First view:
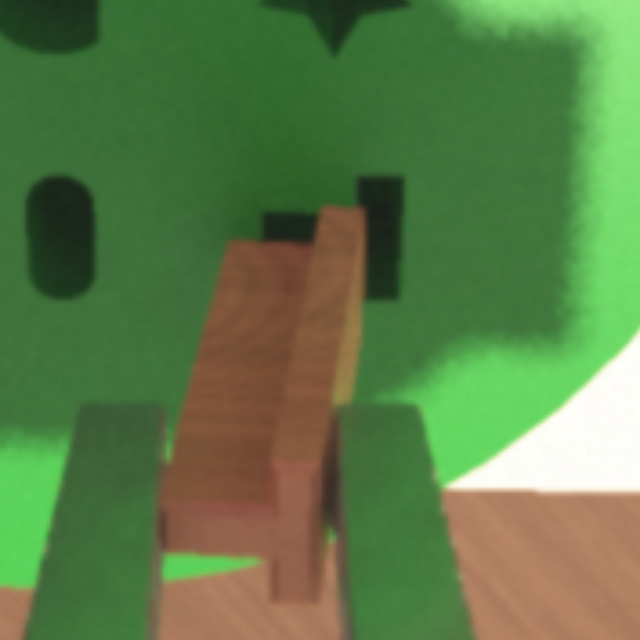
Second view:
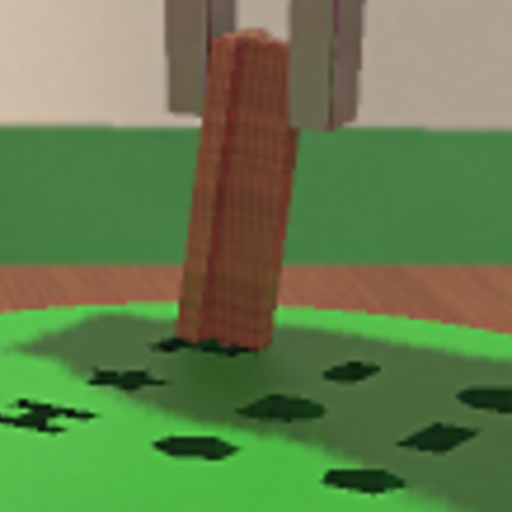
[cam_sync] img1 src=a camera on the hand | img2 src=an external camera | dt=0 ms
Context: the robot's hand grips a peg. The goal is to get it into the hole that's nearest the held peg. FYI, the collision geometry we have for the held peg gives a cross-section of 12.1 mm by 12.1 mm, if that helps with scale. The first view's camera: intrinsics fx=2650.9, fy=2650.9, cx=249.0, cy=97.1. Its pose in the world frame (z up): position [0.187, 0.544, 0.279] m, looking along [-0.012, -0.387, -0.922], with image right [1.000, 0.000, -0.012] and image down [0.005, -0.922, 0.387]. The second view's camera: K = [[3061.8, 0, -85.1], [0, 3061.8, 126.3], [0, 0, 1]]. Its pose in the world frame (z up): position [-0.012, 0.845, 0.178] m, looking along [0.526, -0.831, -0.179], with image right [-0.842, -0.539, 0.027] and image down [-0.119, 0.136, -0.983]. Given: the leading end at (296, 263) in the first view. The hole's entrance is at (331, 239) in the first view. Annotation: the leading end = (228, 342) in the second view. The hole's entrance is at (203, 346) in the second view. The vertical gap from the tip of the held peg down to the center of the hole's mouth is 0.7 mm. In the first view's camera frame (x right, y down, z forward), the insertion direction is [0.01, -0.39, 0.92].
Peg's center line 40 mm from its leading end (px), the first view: (248, 485)

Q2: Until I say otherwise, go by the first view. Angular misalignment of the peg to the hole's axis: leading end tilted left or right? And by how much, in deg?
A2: Right, 5.4°

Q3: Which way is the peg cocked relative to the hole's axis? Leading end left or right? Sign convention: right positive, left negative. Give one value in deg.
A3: +5.4
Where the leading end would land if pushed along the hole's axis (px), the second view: (227, 346)

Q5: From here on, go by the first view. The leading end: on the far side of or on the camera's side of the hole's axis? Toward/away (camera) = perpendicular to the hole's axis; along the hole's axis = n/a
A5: Far side

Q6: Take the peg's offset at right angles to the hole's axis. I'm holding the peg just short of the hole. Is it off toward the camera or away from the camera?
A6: It's off away from the camera.
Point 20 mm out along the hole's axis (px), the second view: (209, 217)
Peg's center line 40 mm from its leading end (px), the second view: (261, 87)

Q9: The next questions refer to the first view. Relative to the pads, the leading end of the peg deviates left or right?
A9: Right
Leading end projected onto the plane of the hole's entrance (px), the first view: (296, 259)
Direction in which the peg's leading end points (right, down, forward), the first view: [0.11, -0.37, 0.92]

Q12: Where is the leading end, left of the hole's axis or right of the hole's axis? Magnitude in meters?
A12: Left, 0.003 m

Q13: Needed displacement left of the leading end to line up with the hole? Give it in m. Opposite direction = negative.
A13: -0.003
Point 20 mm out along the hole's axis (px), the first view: (335, 344)

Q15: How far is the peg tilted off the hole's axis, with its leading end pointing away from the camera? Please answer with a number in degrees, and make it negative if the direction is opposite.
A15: +1.2
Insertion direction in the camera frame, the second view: [-0.03, 0.98, 0.18]

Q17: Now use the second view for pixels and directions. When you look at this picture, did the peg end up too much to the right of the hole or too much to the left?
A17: right
